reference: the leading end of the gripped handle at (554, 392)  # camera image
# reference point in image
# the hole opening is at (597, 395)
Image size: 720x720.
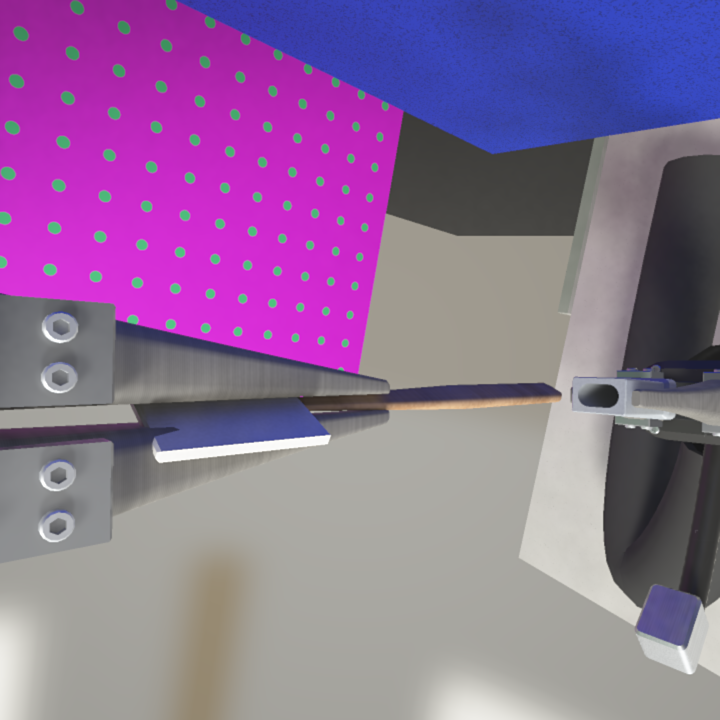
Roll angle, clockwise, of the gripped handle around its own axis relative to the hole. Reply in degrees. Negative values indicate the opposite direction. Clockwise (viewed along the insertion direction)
29

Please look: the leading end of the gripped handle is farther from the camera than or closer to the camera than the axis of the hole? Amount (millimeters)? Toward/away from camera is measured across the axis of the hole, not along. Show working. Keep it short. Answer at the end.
Leading end at (554, 392), hole at (597, 395)
Gap along the axis ≈ 0.3 mm
Pushed straight in, it lands at (555, 392)
Its miss has a component of 42.5 px farther from the camera
Scale that way ≈ 2.45 px/mm
Offset = 42.5 / 2.45 = 17.3 mm
Answer: farther, 17.3 mm

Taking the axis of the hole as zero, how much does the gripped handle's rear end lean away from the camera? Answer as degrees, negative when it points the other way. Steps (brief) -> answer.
If it were straight, the gripped handle would be seen about 29° from end-on
It's seen about 29° from end-on
Its rear end leans 29 - 29 = 0°
Answer: 0

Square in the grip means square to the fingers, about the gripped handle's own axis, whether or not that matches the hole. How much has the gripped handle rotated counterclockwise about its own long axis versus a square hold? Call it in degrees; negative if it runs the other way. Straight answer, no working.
-29

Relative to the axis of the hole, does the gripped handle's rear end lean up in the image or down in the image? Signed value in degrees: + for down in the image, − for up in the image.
3

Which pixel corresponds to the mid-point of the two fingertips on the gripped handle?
(382, 401)

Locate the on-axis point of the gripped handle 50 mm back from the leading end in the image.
(478, 395)

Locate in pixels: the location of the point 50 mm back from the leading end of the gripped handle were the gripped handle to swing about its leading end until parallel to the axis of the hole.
(479, 387)
